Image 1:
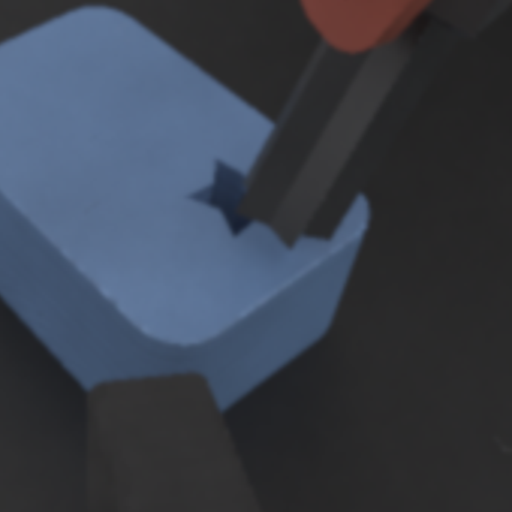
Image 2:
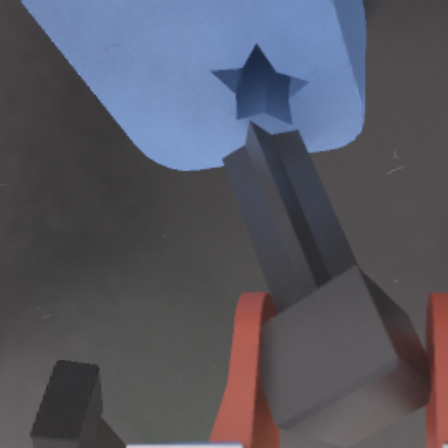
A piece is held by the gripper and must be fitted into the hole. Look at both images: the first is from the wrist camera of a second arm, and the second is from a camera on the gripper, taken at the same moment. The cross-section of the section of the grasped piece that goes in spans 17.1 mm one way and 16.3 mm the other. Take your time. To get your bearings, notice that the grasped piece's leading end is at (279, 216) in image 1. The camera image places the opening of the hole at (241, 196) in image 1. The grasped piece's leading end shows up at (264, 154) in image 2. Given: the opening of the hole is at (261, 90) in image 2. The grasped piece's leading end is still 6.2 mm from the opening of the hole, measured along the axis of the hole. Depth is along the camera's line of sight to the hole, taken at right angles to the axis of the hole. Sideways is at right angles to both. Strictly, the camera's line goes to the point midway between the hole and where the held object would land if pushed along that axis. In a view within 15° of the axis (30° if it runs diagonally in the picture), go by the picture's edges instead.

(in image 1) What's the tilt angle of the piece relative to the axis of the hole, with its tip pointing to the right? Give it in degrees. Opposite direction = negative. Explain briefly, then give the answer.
Tip at (279, 216)
30 mm back along its center line: (367, 66)
If it were straight, that would be at (318, 80)
The difference has a component of 46.1 px to the right
At about 7.02 px/mm, that's 46.1 / 7.02 = 6.6 mm
Its back end leans asin(6.6 / 30) = 13° that way, so its tip points to the left
Final answer: -13
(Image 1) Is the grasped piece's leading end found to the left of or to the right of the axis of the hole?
right
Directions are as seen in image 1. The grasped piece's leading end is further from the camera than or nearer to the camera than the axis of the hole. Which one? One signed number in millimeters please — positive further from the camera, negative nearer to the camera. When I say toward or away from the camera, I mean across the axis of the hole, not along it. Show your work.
Image 1: tip at (279, 216), hole at (241, 196)
Image 2: tip at (264, 154), hole at (261, 90)
Let g be the gap along the axis, d the offset away from image 1's camera, and s the offset to the right in image 1
s ≈ 6.8 mm
In image 1 it looks -1.7 mm out along the axis: 0.69 g + 0.72 d - 0.02 s = -1.7
In image 2 it looks 11.9 mm out along the axis: 0.66 g - 0.65 d + 0.37 s = 11.9
Solving: g = 6.2 mm, d = -8.1 mm
Final answer: -8.1
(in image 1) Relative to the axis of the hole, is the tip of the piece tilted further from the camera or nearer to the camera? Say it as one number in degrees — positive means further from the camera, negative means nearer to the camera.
-17
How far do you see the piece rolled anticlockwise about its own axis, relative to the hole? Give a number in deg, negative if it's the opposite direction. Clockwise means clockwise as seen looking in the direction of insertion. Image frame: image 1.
13
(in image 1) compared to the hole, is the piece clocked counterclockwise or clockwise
counterclockwise
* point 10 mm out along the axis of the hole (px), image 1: (251, 156)
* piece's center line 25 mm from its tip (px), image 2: (299, 242)
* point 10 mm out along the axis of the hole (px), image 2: (257, 128)
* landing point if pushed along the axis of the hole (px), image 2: (266, 132)
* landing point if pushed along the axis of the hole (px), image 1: (272, 240)
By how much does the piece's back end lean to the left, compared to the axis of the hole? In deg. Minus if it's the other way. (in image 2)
-19
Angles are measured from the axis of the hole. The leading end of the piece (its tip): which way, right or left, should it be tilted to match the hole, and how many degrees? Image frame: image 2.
Right, 19°
